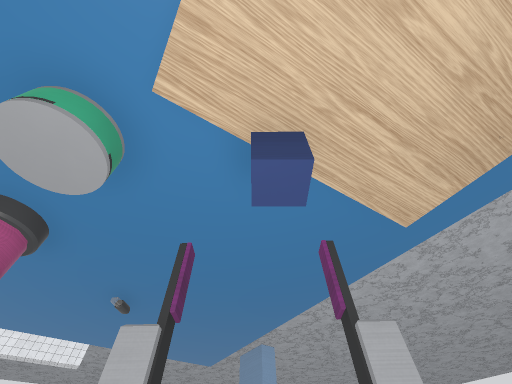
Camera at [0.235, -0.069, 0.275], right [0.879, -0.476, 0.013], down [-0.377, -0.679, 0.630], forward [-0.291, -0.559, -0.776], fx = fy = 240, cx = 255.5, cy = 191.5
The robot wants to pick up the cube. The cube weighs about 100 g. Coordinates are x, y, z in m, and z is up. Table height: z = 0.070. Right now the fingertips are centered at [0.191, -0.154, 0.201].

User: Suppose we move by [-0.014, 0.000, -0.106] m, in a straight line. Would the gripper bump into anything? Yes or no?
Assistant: Yes
